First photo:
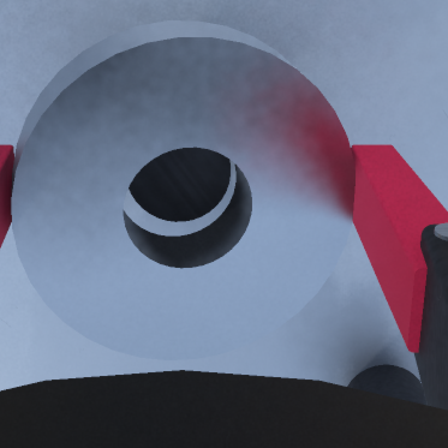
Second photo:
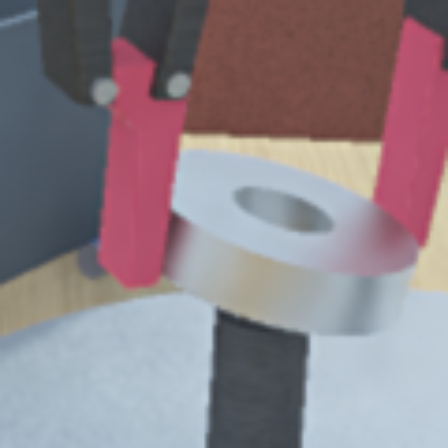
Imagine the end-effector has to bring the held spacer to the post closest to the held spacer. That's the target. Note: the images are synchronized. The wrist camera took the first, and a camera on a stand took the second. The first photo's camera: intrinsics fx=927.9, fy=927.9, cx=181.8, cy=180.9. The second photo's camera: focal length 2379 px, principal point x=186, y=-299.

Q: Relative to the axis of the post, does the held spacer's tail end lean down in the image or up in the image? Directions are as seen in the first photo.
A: Down

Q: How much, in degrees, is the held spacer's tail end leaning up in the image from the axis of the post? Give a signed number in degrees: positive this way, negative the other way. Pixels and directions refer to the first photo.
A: -7

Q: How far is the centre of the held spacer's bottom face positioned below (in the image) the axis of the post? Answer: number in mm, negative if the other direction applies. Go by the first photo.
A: 0
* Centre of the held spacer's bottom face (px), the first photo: x=176, y=180
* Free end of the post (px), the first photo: x=177, y=171
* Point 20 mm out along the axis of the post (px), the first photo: x=173, y=202
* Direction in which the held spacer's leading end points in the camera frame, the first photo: [-0.15, -0.36, 0.92]
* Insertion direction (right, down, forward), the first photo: [0.03, -0.25, 0.97]
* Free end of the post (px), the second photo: x=263, y=312
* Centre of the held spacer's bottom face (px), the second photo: x=265, y=269
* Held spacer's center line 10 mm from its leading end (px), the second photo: x=279, y=221
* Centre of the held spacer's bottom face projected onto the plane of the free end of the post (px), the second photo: x=262, y=311
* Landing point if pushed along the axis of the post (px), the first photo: x=178, y=168
